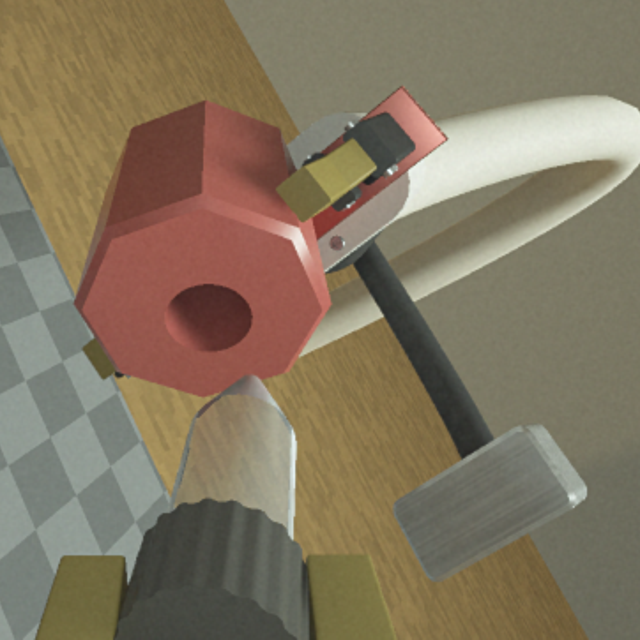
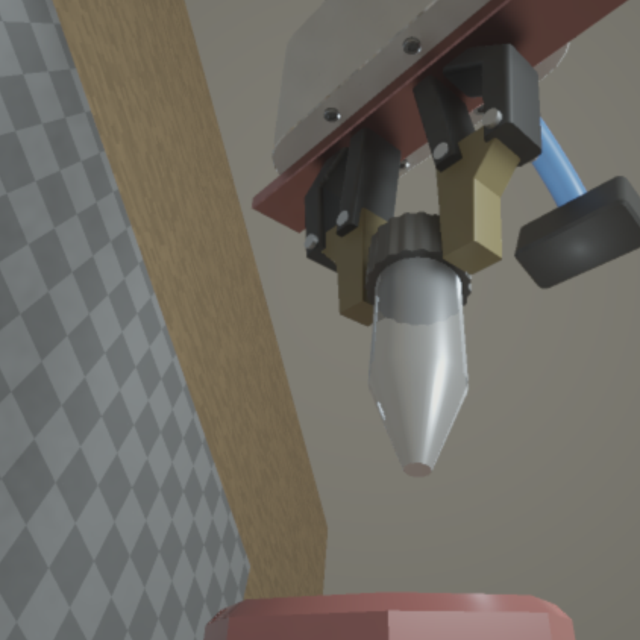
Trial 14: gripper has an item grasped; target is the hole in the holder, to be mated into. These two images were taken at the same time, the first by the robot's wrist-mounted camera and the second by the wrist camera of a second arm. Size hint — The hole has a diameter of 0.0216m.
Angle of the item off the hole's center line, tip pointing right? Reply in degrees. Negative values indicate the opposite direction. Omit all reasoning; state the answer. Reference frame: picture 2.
-3
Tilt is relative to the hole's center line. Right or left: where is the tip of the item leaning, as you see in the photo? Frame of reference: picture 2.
left
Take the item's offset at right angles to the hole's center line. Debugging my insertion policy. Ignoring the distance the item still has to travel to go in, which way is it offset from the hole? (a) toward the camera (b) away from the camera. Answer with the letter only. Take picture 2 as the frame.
a
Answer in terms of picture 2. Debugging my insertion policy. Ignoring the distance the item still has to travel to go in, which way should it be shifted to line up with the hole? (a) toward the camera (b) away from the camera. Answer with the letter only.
b
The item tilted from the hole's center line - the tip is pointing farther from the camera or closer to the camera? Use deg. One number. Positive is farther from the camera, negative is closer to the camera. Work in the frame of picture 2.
-15
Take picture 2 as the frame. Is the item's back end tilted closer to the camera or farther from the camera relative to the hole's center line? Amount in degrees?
Farther, 15°
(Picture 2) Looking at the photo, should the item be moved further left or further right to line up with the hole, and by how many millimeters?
Further left, 7 mm
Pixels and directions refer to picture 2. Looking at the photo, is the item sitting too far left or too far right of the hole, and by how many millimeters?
Too far right, 7 mm
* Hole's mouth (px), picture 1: (208, 319)
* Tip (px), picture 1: (250, 384)
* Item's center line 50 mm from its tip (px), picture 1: (220, 584)
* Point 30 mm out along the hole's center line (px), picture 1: (207, 418)
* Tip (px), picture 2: (417, 470)
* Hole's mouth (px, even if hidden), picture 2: (383, 605)
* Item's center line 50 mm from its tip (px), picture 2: (418, 283)
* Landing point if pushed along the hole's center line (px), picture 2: (423, 602)
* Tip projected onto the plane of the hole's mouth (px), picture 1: (246, 319)
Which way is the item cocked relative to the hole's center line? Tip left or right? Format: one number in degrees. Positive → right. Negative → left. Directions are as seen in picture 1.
7
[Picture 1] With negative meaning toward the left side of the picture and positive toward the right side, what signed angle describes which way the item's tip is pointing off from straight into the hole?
+7°
